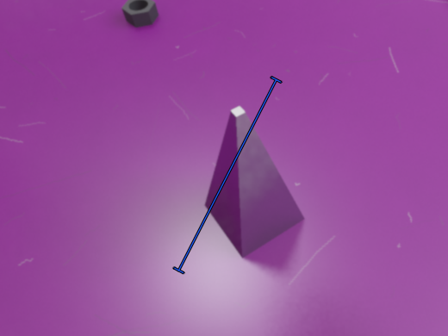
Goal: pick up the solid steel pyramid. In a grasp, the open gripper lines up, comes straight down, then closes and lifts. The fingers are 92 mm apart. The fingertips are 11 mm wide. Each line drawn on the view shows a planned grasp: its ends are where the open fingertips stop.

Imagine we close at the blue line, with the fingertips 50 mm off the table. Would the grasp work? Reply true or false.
true
